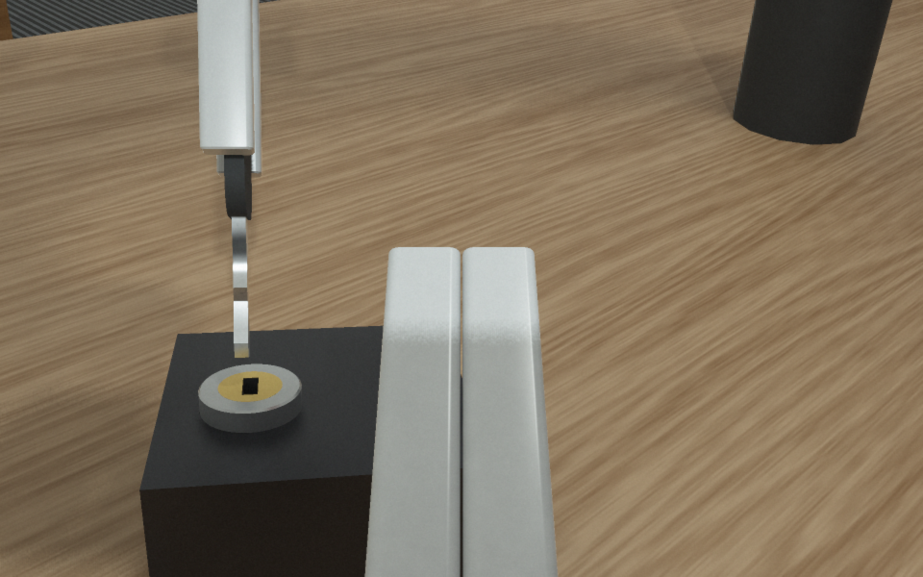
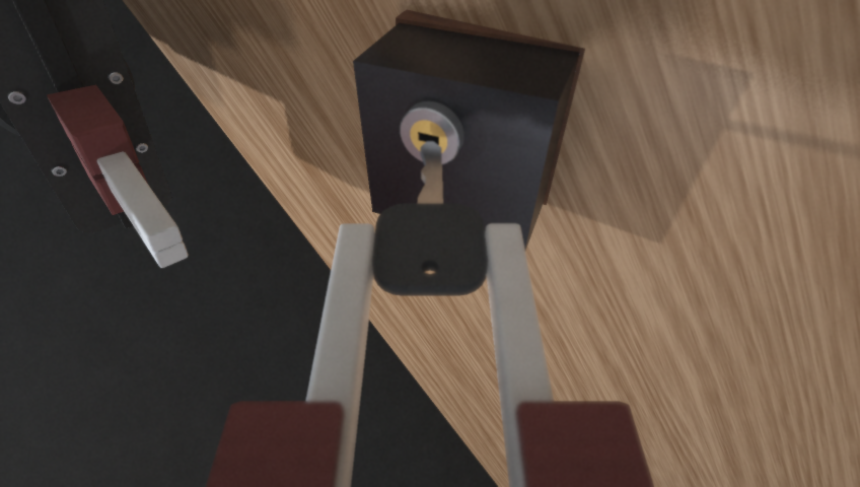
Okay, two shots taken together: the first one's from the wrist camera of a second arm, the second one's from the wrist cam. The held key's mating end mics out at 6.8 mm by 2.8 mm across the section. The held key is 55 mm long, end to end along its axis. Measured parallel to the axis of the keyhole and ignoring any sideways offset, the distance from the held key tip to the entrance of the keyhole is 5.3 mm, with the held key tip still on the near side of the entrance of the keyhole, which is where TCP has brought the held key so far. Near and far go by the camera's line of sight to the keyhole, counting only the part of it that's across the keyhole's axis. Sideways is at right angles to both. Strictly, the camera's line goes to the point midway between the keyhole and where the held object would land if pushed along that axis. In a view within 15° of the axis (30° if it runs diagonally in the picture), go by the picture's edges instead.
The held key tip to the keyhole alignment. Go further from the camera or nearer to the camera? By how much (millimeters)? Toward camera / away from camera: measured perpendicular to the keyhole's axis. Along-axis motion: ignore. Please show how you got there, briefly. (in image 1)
Image 1: tip at [242, 357], keyhole at [250, 386]
Image 2: tip at [430, 145], keyhole at [428, 138]
Let g be the gap along the axis, d the offset away from image 1's camera, and s the offset to the right in image 1
s ≈ -1.3 mm
In image 1 it looks 6.0 mm out along the axis: 0.88 g + 0.47 d = 6.0
In image 2 it looks 1.6 mm across the axis (right is positive): 0.83 d + 0.56 s = 1.6
Solving: g = 5.3 mm, d = 2.8 mm
Final answer: Nearer, 2.8 mm
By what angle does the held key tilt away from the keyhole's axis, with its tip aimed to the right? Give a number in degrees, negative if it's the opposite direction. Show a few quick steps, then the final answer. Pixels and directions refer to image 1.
Tip at [242, 357]
30 mm back along its center line: [239, 209]
If it were straight, that would be at [233, 216]
The difference has a component of 6.3 px to the right
At about 5.21 px/mm, that's 6.3 / 5.21 = 1.2 mm
Its rear end leans asin(1.2 / 30) = 2° that way, so its tip points to the left
Final answer: -2
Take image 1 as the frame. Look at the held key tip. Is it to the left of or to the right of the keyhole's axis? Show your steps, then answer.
Tip at [242, 357], keyhole at [250, 386]
Gap along the axis ≈ 5.3 mm
Pushed straight in, it lands at [243, 380]
Its miss has a component of 6.5 px to the left
Scale that way ≈ 5.03 px/mm
Offset = 6.5 / 5.03 = 1.3 mm
Final answer: Left
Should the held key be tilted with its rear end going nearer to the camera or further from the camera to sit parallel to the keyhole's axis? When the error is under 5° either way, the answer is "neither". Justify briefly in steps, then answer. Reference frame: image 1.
If it were straight, the held key would be seen about 64° from end-on
It's seen about 86° from end-on
Its rear end leans 86 - 64 = 22° further from the camera, so its tip points nearer to the camera
Final answer: Nearer
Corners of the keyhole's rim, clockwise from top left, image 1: [243, 378], [258, 377], [257, 394], [241, 395]
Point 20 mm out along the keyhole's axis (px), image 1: [245, 295]
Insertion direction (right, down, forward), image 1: [-0.04, 0.92, 0.38]
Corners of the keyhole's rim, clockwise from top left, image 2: [418, 131], [439, 136], [439, 145], [418, 140]
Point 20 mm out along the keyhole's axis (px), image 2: [401, 174]
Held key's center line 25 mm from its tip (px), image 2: [430, 200]
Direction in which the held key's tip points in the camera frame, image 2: [0.00, -0.74, 0.68]
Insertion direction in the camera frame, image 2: [0.39, -0.67, 0.63]
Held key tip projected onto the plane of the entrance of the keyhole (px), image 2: [436, 136]
